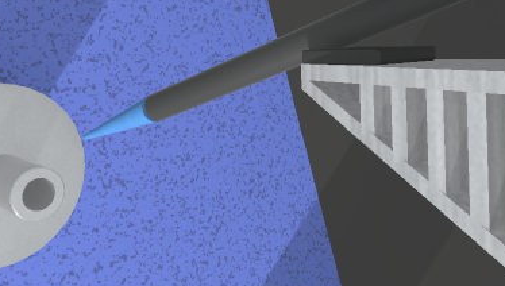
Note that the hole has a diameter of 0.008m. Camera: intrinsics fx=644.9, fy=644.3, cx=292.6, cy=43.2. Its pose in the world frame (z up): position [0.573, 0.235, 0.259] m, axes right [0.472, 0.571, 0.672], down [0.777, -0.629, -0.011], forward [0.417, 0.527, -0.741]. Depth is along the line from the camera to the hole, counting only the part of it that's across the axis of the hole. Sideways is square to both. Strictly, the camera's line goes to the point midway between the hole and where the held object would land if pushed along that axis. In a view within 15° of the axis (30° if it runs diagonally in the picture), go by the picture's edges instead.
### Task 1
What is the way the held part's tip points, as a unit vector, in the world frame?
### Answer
[0.15, -0.30, -0.94]

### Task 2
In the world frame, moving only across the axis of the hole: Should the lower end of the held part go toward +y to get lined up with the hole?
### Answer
No

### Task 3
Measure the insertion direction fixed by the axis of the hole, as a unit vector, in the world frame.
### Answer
[0.00, 0.00, -1.00]

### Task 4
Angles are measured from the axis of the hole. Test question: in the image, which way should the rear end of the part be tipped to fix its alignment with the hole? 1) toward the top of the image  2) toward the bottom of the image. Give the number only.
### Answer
2

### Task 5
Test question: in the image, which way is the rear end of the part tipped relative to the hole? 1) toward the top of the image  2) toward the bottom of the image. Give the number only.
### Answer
1

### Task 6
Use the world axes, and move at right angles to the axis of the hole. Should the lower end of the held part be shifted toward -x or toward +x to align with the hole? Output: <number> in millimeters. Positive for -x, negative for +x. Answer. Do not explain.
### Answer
-9

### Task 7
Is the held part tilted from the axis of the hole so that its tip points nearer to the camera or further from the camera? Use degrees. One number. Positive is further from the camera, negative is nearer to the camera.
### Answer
0

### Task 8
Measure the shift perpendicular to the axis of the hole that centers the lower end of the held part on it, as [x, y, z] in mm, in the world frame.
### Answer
[9.3, -12.7, 0.0]
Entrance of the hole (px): [38, 194]
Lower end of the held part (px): [84, 137]
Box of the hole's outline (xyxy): [22, 178, 55, 211]
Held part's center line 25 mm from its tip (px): [150, 109]
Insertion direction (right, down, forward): [-0.67, 0.01, 0.74]
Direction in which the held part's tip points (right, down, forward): [-0.73, 0.31, 0.60]
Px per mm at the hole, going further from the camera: 3.9
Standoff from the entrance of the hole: 17 mm
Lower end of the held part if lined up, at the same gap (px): [67, 206]
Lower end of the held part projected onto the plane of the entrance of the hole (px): [55, 130]
